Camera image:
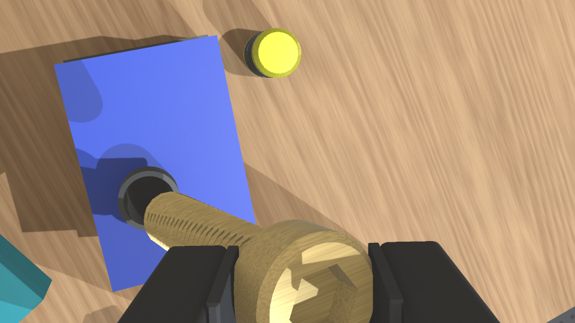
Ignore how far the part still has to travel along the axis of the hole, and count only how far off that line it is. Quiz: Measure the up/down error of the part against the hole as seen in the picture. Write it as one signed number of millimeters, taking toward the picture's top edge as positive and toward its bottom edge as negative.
+0.7 mm
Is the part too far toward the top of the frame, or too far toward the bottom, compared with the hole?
Too far toward the top
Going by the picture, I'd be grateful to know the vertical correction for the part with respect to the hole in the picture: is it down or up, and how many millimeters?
Down, 0.7 mm
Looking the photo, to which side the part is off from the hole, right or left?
Right
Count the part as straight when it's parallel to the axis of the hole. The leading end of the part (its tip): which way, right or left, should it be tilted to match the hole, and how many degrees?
Right, 16.7°
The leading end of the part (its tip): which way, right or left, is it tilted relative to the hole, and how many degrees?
Left, 16.7°
